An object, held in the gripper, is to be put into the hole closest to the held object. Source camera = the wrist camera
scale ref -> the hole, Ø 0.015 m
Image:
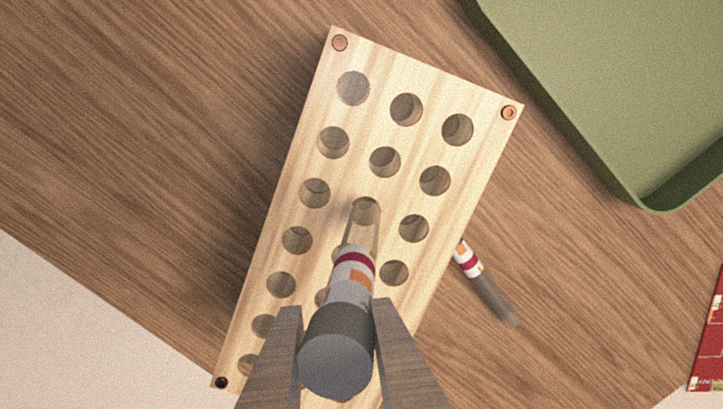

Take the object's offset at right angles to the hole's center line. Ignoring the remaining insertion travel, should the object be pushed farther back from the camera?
Yes.
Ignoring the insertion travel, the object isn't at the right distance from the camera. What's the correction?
Move it farther from the camera.
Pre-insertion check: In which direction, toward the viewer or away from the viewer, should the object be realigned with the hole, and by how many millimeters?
Away from the viewer, 1.0 mm
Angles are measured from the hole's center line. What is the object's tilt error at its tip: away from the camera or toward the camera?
The tip is off by 1.6° away from the camera.
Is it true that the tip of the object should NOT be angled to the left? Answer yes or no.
no
